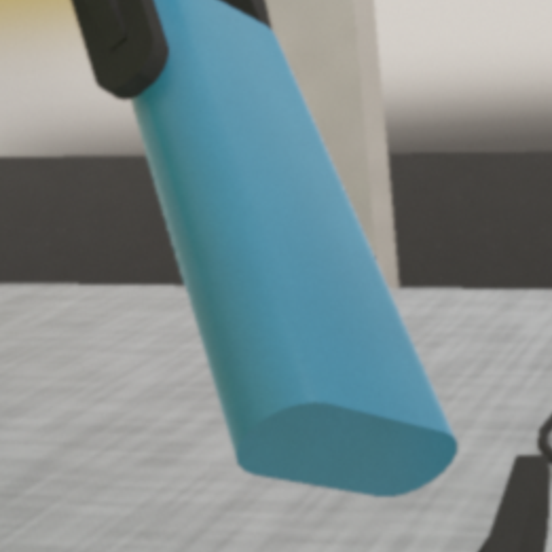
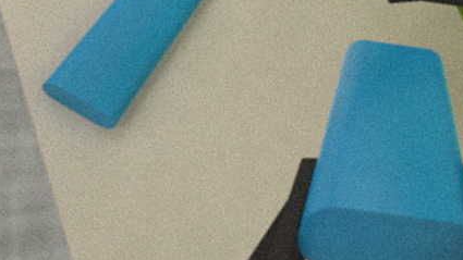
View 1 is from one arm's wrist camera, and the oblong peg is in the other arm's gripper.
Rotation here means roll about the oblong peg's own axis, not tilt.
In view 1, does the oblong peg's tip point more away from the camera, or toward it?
Toward
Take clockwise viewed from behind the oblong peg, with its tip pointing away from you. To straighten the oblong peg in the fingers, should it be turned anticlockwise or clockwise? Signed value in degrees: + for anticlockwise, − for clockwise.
9
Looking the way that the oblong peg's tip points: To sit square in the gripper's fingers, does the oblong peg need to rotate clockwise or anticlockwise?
Anticlockwise
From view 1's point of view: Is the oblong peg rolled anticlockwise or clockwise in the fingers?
Anticlockwise
